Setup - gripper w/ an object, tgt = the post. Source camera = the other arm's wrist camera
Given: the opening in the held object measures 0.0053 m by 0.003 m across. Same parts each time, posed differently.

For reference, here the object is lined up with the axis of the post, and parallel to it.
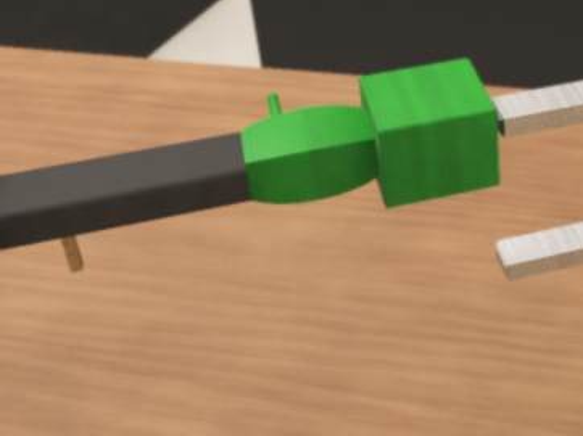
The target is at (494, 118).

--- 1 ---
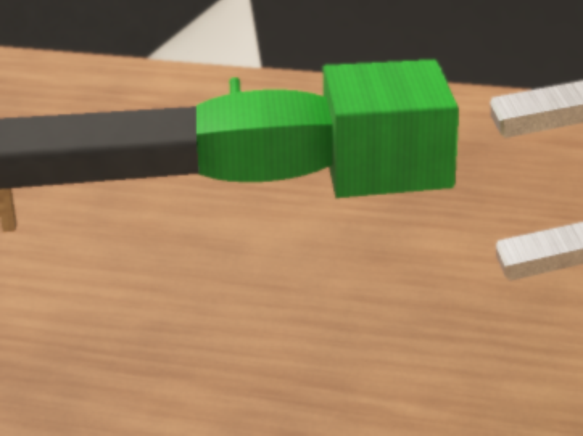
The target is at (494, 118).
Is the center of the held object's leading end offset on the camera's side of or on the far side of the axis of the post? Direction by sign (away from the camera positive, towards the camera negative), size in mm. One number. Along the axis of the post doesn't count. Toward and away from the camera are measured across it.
-1.0
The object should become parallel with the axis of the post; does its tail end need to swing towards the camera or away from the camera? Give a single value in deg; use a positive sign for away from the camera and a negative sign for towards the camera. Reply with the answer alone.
+2
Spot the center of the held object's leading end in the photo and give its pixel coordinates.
(445, 122)
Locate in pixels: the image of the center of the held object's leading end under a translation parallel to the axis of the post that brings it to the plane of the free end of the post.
(495, 112)

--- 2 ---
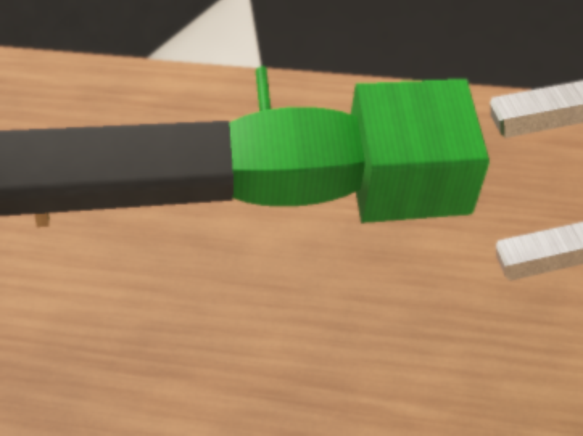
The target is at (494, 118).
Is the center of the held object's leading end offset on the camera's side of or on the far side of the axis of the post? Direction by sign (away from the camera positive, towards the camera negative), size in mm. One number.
+1.7
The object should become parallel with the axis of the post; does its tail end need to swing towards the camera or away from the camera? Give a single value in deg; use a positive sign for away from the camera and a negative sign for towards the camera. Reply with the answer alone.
+5
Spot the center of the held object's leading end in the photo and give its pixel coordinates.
(470, 146)
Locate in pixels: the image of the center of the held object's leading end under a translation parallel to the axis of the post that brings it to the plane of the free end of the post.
(496, 141)

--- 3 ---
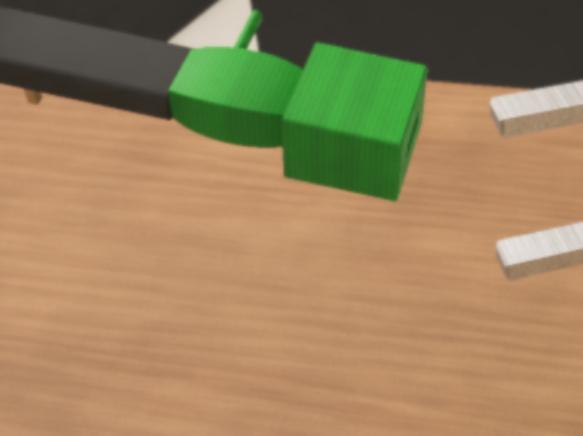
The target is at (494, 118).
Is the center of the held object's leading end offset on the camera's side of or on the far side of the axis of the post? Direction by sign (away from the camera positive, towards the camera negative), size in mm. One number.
0.0
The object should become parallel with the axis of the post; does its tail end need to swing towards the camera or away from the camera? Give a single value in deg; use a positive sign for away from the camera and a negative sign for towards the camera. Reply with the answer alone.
-15
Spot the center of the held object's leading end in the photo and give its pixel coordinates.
(412, 133)
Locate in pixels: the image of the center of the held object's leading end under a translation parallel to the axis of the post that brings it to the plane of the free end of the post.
(495, 118)

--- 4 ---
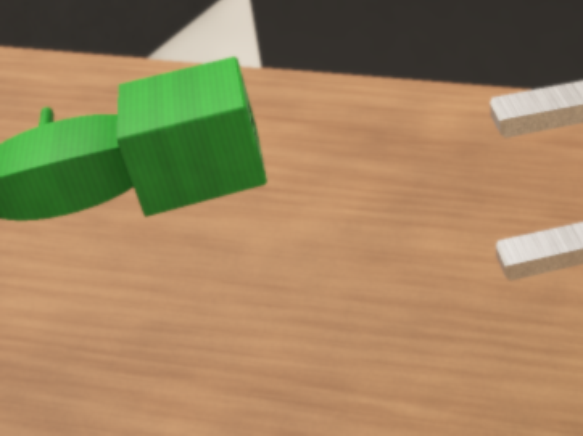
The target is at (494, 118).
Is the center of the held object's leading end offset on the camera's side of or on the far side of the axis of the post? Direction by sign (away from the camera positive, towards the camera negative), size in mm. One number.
+2.2
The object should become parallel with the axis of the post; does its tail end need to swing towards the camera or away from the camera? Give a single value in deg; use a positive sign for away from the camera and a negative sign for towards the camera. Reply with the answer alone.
-2
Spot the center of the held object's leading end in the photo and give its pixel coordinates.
(252, 118)
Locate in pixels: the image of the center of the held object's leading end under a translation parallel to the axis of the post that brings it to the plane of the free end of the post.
(483, 77)

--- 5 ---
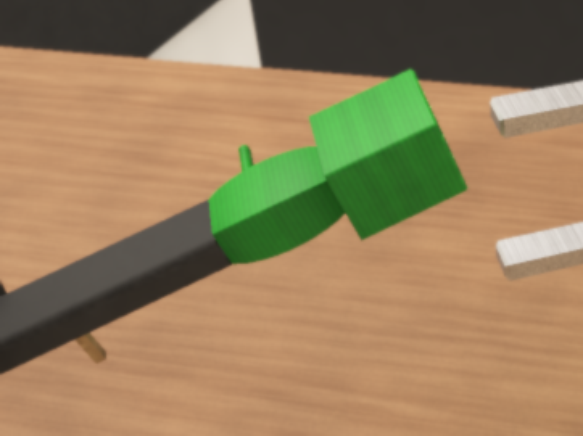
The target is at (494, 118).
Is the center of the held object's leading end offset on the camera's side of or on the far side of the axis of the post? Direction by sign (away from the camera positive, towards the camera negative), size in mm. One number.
-0.1
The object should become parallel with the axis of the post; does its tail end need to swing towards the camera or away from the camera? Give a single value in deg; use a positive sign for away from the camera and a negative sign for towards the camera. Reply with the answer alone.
-10
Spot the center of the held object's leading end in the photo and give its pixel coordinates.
(440, 127)
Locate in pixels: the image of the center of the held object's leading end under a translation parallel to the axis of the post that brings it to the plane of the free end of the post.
(494, 117)

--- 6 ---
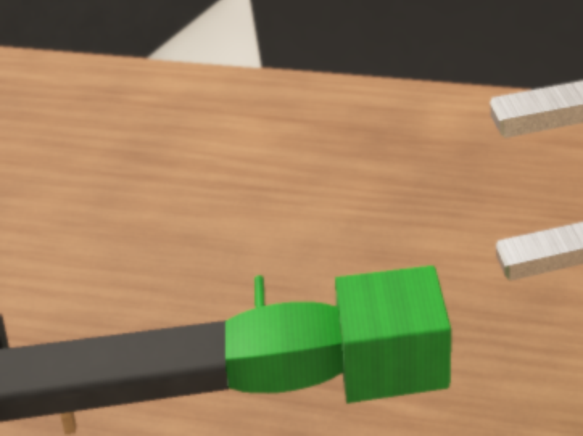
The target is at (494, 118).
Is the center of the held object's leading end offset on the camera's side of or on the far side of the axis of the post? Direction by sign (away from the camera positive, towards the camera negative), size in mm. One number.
+21.2
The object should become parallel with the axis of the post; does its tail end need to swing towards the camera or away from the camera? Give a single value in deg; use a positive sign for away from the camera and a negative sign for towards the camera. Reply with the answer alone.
0
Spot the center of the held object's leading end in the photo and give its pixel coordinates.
(442, 325)
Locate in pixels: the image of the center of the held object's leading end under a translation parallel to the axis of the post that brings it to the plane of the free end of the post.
(500, 311)

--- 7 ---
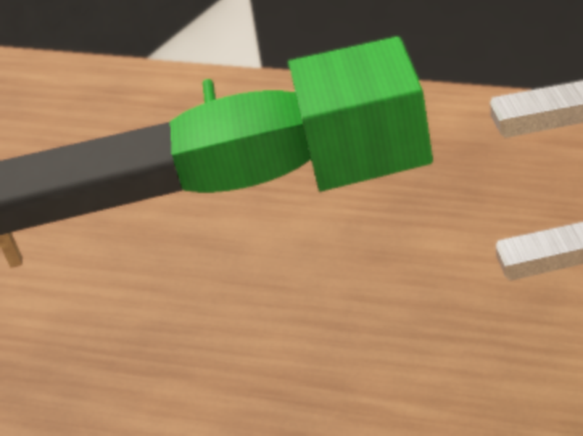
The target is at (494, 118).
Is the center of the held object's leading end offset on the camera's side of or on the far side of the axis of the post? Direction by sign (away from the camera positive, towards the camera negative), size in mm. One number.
+1.0
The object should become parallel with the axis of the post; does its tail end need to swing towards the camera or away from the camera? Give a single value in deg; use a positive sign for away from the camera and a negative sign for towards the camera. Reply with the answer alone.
-2
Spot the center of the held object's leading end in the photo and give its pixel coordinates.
(416, 98)
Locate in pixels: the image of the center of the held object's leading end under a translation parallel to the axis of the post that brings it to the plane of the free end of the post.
(487, 86)
